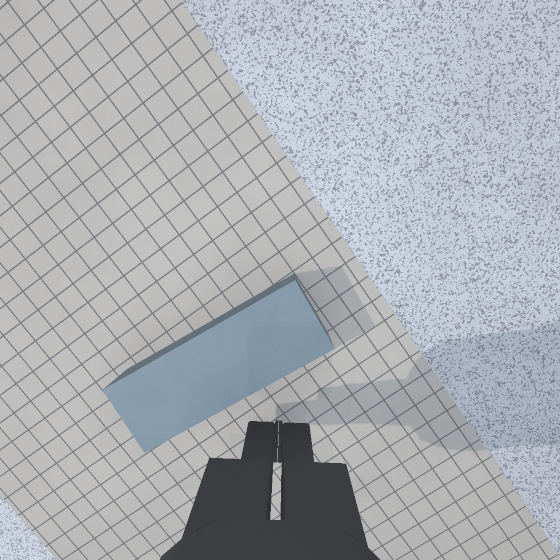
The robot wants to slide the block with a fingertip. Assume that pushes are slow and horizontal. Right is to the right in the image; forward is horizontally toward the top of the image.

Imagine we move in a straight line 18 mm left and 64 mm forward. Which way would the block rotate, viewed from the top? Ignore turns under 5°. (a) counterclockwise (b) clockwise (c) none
a
